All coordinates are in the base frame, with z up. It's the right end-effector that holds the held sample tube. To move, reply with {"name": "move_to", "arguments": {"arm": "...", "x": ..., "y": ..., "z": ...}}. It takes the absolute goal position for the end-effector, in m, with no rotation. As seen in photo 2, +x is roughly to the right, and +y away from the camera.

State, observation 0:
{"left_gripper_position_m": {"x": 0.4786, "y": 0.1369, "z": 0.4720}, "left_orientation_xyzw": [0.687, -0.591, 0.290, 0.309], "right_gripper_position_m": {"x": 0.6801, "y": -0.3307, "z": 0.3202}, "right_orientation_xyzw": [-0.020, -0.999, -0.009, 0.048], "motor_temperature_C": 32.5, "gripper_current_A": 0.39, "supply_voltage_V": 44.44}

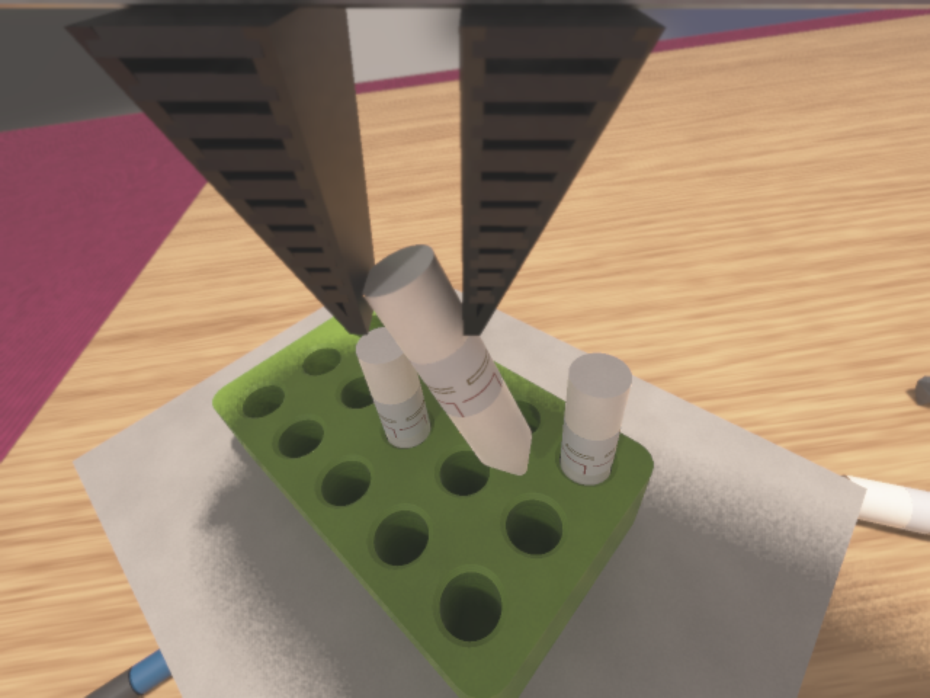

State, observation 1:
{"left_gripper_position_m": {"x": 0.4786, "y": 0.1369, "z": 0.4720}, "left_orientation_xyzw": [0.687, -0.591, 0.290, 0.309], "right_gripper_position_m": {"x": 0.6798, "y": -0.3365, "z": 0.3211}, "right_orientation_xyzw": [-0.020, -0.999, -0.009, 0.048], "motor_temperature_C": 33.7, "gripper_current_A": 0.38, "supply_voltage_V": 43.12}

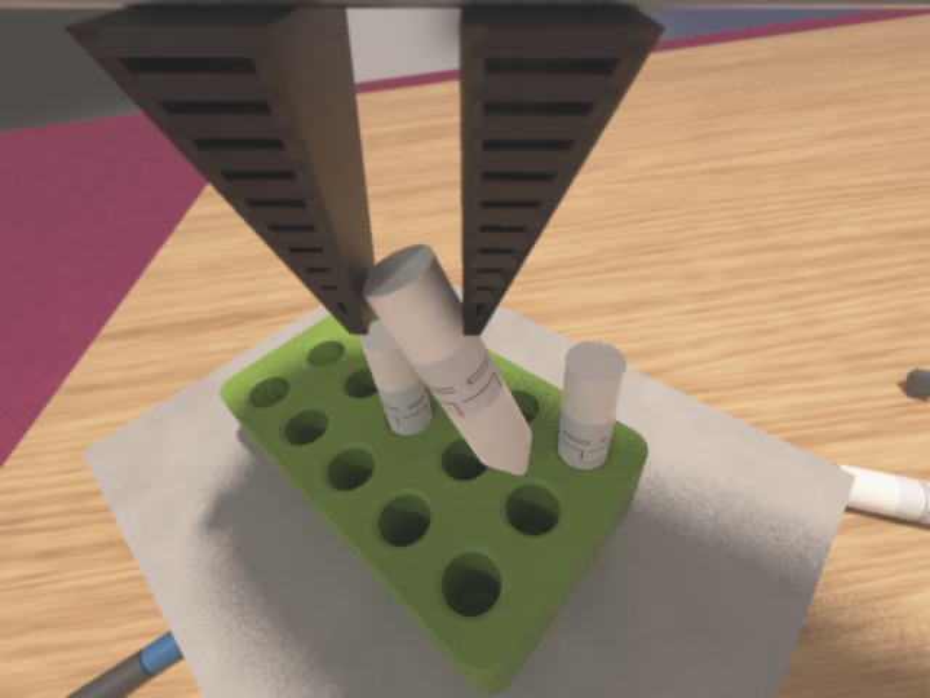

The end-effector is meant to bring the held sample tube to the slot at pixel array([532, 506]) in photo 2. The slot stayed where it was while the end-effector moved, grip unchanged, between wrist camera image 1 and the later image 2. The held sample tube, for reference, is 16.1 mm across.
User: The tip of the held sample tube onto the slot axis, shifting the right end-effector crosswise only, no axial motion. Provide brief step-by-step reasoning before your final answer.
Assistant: Now at {"x": 0.6798, "y": -0.3365, "z": 0.3211}
Move by {"x": 0.0029, "y": -0.0050, "z": 0.0000}
x: 0.6798 + 0.0029 = 0.6827
y: -0.3365 - 0.0050 = -0.3415
z: 0.3211 + 0.0000 = 0.3211
So: {"name": "move_to", "arguments": {"arm": "right", "x": 0.6827, "y": -0.3415, "z": 0.3211}}
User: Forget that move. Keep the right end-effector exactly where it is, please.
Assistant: {"name": "move_to", "arguments": {"arm": "right", "x": 0.6798, "y": -0.3365, "z": 0.3211}}
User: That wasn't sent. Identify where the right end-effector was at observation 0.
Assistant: {"x": 0.6801, "y": -0.3307, "z": 0.3202}
